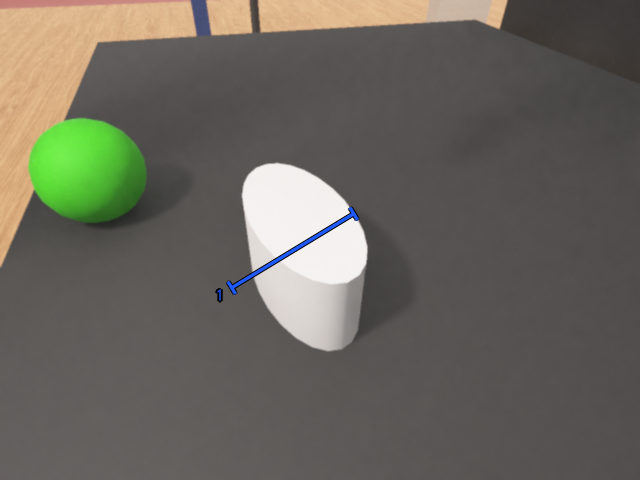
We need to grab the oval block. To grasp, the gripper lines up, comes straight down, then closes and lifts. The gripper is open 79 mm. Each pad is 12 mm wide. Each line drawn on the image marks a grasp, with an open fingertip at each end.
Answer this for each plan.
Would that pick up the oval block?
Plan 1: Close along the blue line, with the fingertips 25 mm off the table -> Yes
